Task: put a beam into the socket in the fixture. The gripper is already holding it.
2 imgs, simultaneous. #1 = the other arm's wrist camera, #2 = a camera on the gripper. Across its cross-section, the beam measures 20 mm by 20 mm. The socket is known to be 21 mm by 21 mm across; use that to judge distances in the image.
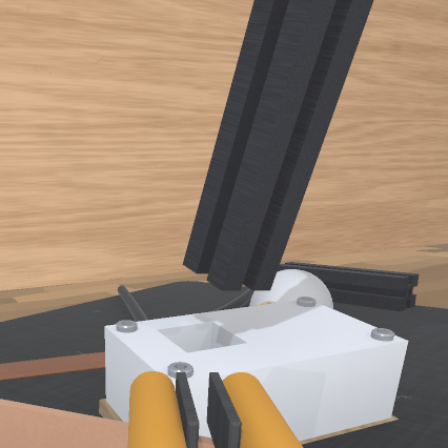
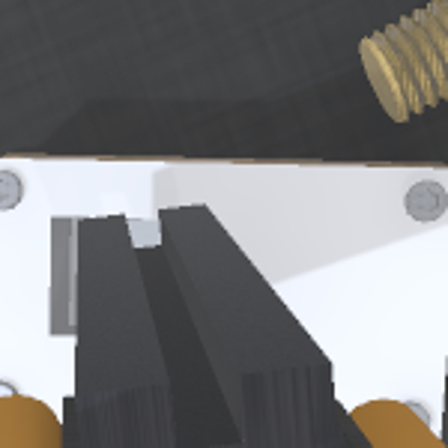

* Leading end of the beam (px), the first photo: [226, 277]
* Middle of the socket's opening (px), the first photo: [200, 336]
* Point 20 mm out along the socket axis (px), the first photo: [204, 273]
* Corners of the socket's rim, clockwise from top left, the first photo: [156, 329], [212, 321], [247, 342], [187, 352]
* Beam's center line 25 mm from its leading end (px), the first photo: [251, 196]
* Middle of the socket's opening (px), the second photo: [108, 278]
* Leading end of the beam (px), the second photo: [148, 274]
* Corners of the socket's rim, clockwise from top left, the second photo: [51, 216], [170, 219], [166, 340], [49, 335]
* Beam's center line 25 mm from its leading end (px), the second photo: [158, 309]
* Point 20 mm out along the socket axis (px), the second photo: [90, 284]
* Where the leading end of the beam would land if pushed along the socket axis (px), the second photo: [159, 270]
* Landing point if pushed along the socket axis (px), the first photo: [222, 330]
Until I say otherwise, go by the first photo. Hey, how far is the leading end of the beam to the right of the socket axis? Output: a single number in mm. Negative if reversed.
7
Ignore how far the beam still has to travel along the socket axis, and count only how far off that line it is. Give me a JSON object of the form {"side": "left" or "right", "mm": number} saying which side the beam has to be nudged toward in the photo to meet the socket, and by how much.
{"side": "left", "mm": 7}
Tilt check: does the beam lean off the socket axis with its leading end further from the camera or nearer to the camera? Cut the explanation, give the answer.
Further
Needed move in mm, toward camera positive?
6 mm
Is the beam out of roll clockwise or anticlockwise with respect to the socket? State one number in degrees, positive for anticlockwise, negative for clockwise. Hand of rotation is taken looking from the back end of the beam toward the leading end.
8
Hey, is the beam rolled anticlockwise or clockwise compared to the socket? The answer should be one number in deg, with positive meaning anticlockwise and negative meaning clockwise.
8
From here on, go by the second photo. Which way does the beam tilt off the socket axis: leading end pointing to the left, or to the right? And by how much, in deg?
Left, 9°
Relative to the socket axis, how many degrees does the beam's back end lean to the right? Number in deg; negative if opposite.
9
